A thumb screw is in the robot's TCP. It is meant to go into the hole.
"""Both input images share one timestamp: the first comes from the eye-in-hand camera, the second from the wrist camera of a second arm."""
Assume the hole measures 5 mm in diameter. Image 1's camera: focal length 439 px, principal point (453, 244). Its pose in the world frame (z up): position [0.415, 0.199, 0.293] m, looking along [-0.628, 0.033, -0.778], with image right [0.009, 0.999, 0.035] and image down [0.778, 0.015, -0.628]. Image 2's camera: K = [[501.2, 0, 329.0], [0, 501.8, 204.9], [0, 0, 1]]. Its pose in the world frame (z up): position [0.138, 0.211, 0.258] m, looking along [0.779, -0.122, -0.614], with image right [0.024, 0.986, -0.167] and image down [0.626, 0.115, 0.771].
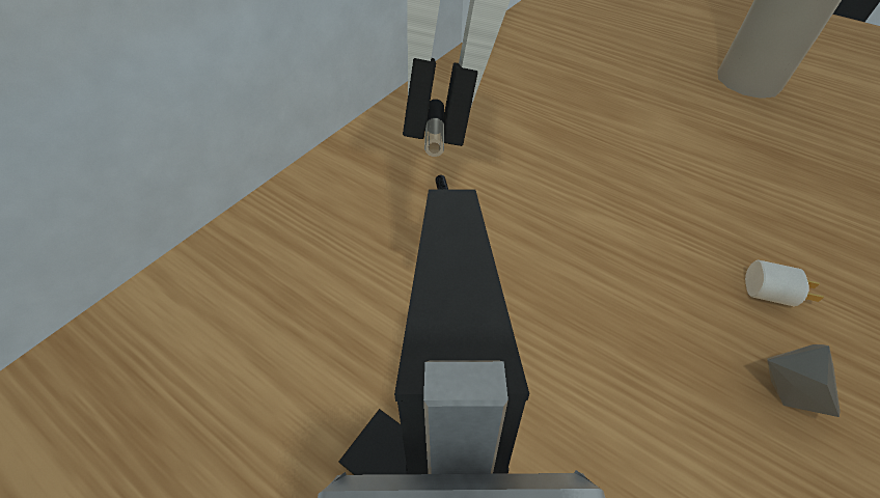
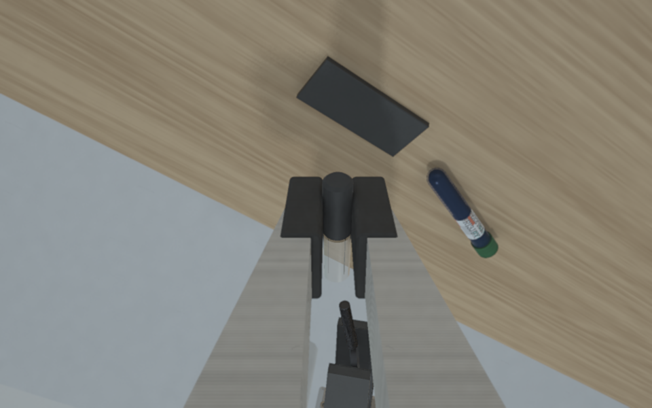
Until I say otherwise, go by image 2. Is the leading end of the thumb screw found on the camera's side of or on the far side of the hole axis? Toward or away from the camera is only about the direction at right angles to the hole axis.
Far side

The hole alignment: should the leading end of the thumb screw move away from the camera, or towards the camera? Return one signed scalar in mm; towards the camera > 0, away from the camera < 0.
2

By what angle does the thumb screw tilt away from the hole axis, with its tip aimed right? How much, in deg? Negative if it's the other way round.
-9

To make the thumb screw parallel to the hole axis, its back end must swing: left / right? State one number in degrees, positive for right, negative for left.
-9

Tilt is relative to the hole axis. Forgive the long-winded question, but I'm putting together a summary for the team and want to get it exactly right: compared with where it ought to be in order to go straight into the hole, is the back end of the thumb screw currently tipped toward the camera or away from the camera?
Toward

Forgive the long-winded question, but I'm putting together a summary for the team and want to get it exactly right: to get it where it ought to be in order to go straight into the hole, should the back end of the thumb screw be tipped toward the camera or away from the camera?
Away
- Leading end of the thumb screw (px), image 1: (440, 179)
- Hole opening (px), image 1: (434, 148)
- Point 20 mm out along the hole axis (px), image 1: (433, 175)
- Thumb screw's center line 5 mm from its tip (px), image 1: (442, 186)
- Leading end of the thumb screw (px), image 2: (344, 304)
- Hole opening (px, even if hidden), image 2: (336, 272)
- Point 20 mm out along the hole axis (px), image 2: (335, 309)
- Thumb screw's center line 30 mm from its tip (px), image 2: (354, 354)
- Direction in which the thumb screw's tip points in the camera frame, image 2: [-0.15, -0.76, -0.64]
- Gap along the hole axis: 19 mm
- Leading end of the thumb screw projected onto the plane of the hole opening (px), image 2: (345, 268)
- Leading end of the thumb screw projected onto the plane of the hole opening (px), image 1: (440, 152)
